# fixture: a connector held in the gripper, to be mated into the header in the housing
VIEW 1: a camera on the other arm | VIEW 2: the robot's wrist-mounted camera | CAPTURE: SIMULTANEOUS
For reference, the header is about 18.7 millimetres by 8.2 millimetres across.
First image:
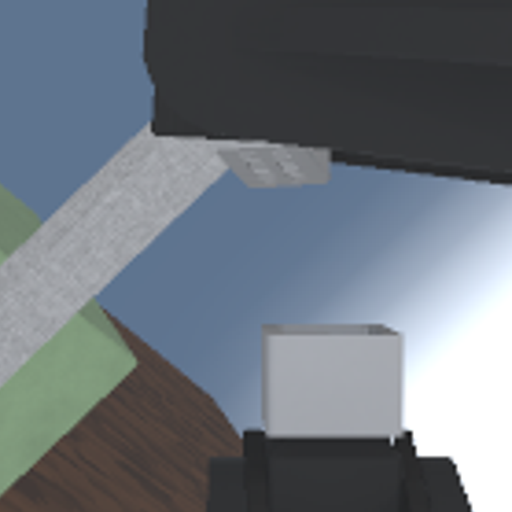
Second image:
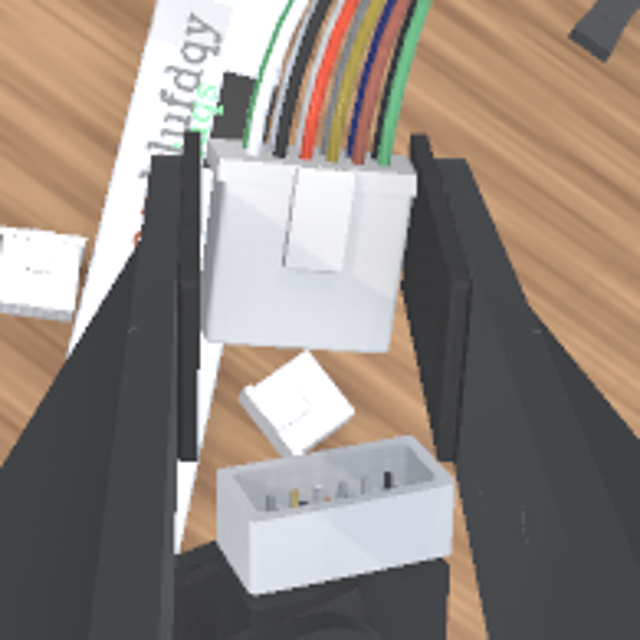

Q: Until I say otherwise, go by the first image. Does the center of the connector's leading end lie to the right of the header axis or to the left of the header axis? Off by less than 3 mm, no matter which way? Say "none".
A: Left
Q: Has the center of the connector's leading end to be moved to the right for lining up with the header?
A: Yes
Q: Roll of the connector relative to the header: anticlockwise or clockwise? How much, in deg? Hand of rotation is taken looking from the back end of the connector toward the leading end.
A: 10° clockwise
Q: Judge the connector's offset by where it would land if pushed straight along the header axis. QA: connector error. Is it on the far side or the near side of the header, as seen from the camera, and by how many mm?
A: Near side, 3.1 mm
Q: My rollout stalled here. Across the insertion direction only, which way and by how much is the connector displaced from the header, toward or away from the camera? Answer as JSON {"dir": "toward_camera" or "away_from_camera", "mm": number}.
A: {"dir": "toward_camera", "mm": 3.1}
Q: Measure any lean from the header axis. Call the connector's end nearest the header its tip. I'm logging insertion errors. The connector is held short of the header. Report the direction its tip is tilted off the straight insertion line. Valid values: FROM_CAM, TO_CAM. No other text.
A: TO_CAM
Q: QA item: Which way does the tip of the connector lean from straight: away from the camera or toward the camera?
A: The tip leans 9° toward the camera.
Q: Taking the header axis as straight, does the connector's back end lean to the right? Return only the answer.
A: No
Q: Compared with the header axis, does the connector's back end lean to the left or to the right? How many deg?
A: 3° left
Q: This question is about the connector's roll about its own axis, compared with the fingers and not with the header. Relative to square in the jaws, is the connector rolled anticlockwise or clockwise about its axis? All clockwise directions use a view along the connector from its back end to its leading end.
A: Anticlockwise
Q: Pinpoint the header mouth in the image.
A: (328, 329)
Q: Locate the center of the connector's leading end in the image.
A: (274, 167)
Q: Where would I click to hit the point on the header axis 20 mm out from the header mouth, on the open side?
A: (328, 94)
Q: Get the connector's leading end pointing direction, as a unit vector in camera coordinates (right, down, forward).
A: [0.04, 1.00, -0.03]
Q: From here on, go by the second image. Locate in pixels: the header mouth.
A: (335, 477)
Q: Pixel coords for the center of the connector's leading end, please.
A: (290, 335)
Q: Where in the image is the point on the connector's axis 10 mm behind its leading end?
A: (304, 236)
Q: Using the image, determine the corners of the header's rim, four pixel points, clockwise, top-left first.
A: (231, 474), (405, 442), (439, 479), (259, 513)
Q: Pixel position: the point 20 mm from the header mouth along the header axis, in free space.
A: (337, 288)
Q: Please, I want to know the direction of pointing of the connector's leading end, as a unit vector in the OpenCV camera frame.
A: [-0.12, 0.96, 0.25]
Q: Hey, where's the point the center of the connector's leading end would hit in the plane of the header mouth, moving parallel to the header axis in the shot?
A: (290, 460)
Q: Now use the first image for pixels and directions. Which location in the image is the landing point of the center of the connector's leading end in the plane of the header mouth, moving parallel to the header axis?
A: (273, 330)
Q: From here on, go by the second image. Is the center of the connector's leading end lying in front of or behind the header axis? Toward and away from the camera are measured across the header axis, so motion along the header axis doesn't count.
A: Behind
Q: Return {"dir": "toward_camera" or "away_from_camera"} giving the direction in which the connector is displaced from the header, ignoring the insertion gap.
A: {"dir": "away_from_camera"}
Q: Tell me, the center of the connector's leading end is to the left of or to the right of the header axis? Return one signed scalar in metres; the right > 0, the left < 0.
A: -0.0044
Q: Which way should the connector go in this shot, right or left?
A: It should go right.
